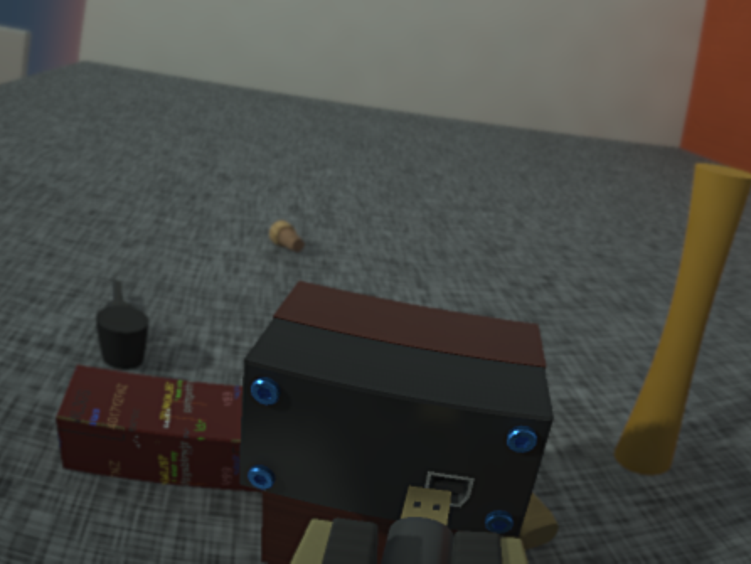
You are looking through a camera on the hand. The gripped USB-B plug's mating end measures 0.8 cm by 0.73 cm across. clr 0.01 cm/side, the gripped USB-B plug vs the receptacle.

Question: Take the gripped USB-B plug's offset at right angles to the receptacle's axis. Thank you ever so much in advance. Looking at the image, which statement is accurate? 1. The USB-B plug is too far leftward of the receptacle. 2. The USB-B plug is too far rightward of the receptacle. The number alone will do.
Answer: 1
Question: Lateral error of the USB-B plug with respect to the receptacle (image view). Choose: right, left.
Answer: Left
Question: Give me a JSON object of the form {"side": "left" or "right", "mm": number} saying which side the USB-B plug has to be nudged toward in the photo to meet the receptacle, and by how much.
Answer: {"side": "right", "mm": 3.5}
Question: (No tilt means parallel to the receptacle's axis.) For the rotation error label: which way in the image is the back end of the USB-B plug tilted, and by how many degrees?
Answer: Left, 3°
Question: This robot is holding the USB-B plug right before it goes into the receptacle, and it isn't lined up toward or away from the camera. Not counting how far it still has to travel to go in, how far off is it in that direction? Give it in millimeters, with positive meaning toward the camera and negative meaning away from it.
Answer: +7.1 mm
